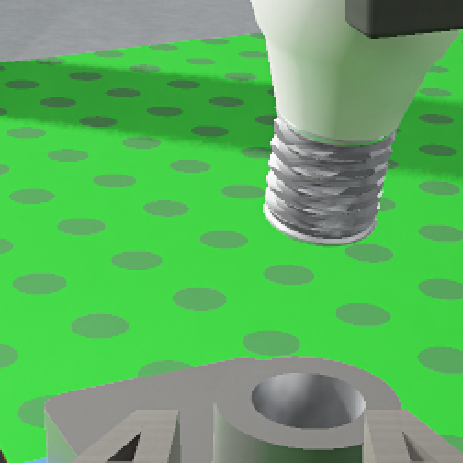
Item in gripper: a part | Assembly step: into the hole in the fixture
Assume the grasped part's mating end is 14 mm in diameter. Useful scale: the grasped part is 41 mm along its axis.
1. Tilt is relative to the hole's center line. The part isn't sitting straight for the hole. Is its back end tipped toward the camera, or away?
Toward
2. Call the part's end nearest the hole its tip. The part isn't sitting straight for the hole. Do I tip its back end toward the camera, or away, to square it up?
Away
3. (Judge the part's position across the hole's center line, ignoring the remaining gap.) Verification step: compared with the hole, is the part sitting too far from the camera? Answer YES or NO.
NO
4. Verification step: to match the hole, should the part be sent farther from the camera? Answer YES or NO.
YES
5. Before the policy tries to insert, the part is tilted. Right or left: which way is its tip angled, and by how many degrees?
Left, 5 degrees
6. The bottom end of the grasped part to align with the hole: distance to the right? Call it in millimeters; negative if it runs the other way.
0.4
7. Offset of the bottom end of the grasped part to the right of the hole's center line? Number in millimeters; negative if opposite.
-0.4
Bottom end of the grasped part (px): (318, 217)
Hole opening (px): (307, 399)
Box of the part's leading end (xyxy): [263, 188, 373, 248]
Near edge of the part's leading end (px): (315, 247)
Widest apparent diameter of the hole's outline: 114 px
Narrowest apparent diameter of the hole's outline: 56 px
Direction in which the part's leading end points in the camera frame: [-0.13, 0.74, 0.66]
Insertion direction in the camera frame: [-0.05, 0.86, 0.50]
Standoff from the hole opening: 25.5 mm
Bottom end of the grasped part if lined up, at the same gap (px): (322, 215)
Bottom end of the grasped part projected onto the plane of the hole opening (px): (304, 402)
